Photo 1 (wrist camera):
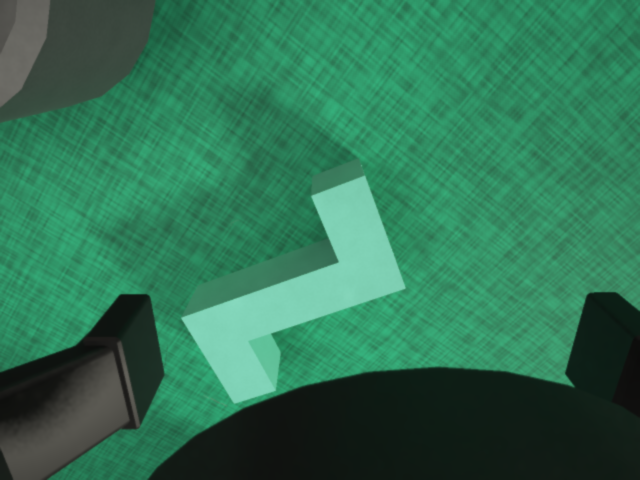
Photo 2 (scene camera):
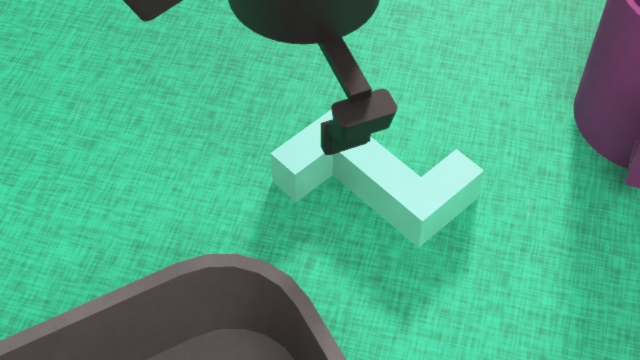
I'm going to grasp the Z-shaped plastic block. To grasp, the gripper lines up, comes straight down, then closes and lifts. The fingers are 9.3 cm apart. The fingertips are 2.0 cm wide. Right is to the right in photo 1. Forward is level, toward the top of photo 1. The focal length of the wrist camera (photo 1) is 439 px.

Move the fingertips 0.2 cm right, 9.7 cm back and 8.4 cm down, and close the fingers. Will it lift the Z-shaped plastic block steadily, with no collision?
No.

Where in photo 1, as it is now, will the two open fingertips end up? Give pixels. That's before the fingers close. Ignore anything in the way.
[250, 396] and [441, 396]

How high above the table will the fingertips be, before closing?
0.5 cm

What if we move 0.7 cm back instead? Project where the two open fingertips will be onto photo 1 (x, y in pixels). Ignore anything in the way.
[162, 359] and [567, 358]

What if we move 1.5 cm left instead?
[91, 336] and [506, 334]

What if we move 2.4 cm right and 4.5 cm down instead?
[283, 250] and [575, 249]

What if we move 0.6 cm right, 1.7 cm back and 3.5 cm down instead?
[222, 313] and [520, 312]

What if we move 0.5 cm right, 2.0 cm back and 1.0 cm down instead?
[202, 377] and [557, 376]

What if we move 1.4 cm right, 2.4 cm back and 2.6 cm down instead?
[245, 350] and [556, 349]
